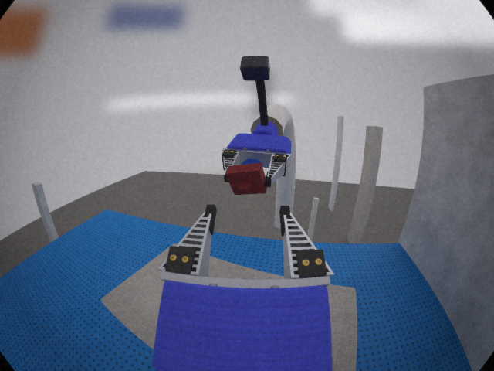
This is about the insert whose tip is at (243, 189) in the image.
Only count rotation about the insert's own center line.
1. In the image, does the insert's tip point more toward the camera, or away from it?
Toward
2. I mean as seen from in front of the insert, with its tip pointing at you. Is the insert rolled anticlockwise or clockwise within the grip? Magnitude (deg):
14° anticlockwise
